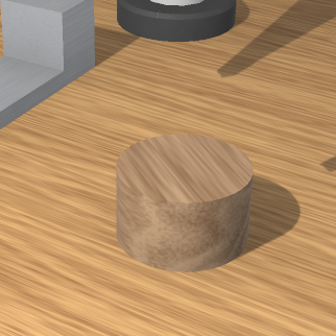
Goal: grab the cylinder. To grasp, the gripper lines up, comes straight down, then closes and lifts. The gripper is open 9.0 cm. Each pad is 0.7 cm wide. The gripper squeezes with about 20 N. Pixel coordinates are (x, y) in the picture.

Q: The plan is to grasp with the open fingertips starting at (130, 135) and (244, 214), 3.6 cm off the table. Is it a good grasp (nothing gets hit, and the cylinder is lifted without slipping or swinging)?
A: Yes.
